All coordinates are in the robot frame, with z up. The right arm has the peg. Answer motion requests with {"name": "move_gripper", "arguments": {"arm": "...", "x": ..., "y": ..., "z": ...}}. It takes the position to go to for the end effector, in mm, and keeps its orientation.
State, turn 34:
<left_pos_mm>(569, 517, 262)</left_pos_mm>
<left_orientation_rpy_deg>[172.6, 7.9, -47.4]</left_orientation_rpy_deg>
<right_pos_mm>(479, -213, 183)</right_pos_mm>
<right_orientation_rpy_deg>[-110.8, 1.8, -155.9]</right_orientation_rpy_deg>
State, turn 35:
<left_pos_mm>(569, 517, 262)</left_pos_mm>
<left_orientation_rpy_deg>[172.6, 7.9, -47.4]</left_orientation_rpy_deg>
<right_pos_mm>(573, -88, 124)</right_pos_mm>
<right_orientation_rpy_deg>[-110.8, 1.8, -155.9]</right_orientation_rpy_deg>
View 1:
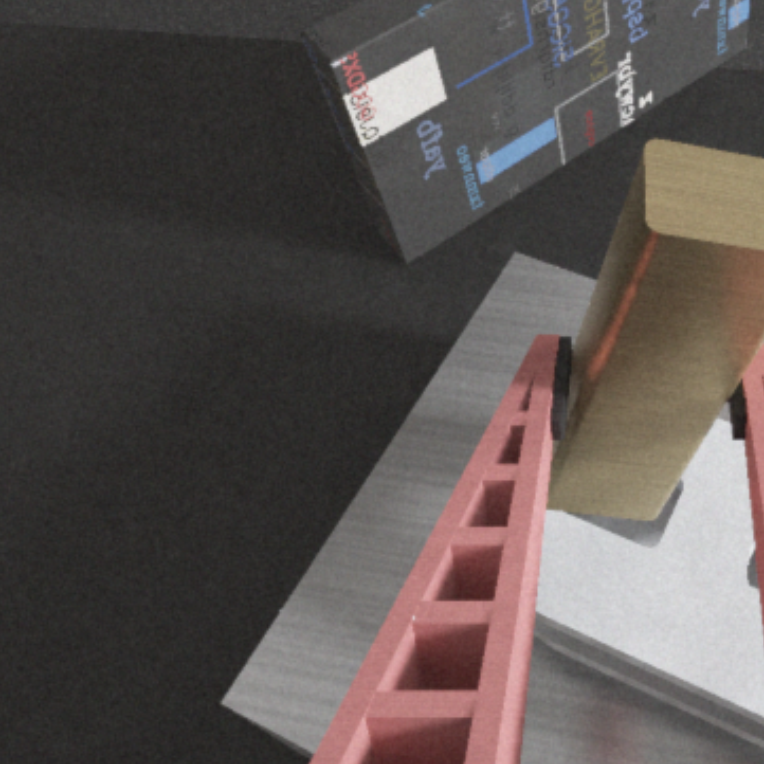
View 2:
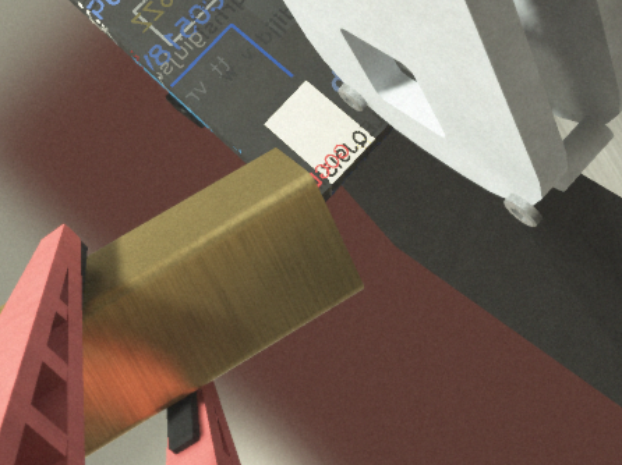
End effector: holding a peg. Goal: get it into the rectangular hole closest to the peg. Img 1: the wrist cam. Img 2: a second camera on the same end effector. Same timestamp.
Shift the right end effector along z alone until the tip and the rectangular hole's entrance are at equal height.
{"name": "move_gripper", "arguments": {"arm": "right", "x": 573, "y": -88, "z": 101}}
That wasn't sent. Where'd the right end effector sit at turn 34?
(479, -213, 183)
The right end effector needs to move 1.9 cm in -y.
{"name": "move_gripper", "arguments": {"arm": "right", "x": 573, "y": -107, "z": 124}}
